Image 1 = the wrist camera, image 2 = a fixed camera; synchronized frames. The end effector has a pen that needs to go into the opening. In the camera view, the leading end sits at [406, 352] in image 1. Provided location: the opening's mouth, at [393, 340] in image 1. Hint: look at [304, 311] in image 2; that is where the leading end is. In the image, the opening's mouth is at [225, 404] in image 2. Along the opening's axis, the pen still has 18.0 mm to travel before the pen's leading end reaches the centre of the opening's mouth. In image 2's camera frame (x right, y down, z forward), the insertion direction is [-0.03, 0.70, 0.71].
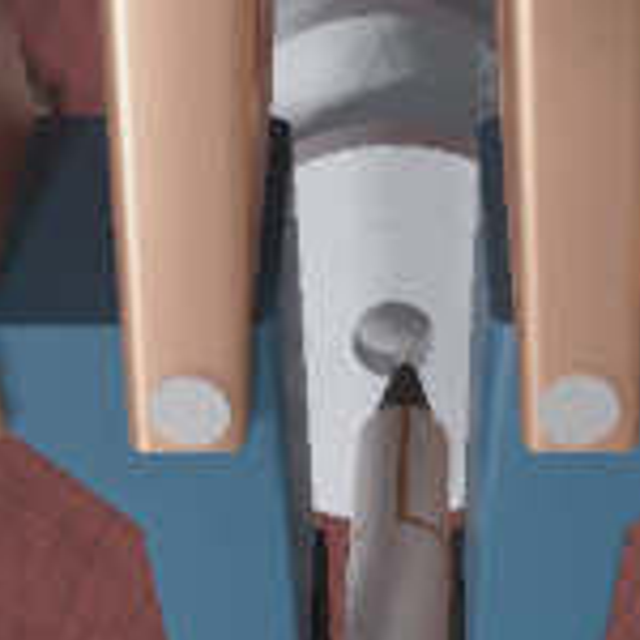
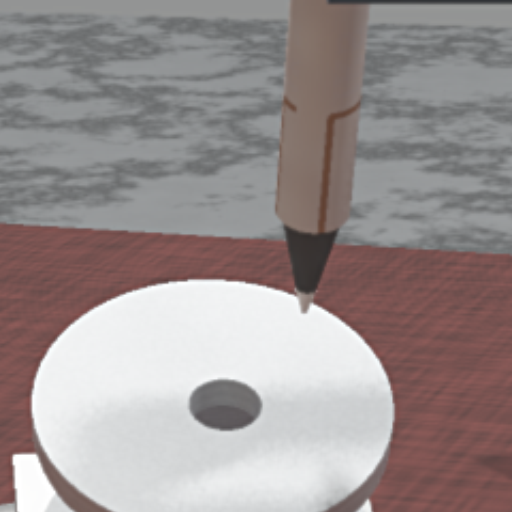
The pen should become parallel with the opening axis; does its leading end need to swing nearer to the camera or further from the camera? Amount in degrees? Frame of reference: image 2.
4° further
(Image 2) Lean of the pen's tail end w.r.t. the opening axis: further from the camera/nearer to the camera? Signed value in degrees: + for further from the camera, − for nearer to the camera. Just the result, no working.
4
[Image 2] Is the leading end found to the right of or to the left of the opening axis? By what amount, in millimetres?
10 mm right
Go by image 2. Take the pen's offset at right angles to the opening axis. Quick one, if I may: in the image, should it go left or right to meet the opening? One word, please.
left
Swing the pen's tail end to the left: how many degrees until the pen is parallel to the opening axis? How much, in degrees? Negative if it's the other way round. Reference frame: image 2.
0
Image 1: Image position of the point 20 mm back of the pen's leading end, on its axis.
[402, 463]
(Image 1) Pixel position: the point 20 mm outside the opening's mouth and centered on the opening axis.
[400, 441]
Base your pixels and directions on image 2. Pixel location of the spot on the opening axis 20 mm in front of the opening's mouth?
[230, 299]
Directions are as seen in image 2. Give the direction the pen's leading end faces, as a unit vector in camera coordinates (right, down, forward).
[-0.04, 0.75, 0.66]
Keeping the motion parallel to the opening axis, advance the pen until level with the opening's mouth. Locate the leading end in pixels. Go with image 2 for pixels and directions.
[296, 406]
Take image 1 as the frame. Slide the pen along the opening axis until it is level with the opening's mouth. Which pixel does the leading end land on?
[400, 262]
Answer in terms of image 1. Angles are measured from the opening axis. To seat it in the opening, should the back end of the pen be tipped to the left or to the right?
right
